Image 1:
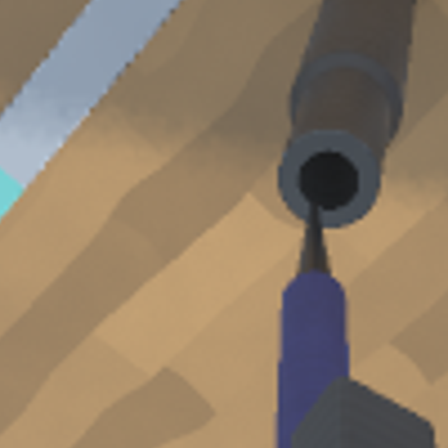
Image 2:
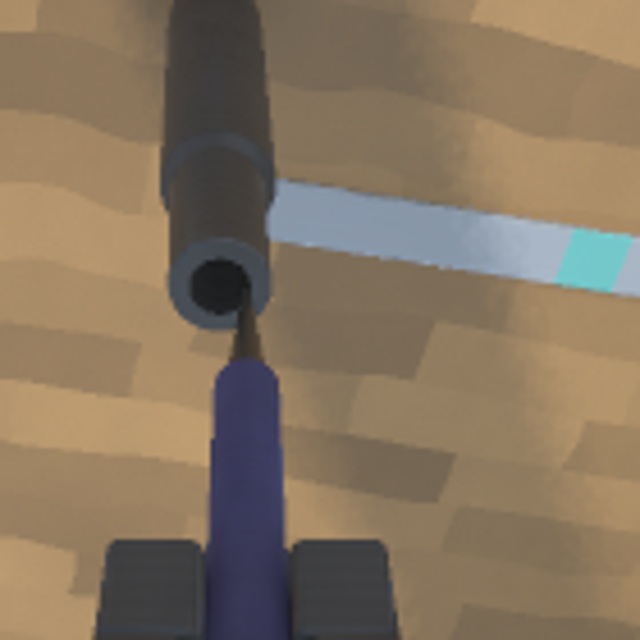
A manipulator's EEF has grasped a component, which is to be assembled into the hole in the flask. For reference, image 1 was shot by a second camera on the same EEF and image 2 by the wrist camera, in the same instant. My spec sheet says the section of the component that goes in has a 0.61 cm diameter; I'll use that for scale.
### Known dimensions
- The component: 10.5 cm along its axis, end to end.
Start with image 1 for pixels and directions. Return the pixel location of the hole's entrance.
(328, 181)

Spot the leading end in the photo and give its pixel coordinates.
(313, 205)

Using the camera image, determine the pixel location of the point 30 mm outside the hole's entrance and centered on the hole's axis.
(309, 261)

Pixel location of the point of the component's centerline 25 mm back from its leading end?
(313, 278)

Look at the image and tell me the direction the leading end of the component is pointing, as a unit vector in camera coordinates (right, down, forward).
[0.00, -0.60, 0.80]

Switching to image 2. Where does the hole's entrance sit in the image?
(220, 287)

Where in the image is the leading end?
(246, 291)

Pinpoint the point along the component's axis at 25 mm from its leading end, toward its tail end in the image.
(246, 366)

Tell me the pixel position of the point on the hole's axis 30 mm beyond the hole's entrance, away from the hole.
(222, 397)

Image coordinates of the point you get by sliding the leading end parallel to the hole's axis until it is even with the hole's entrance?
(246, 286)

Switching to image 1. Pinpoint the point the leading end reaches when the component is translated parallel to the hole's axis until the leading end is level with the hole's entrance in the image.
(314, 201)

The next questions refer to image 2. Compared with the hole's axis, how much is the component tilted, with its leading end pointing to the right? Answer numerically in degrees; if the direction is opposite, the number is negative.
+1

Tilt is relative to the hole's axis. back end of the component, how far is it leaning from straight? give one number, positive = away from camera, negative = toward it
-6°

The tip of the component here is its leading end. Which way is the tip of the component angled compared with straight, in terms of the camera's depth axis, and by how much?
Away from the camera, 6°

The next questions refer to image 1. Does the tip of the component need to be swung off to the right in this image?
Yes.

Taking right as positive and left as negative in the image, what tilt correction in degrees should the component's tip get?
6°
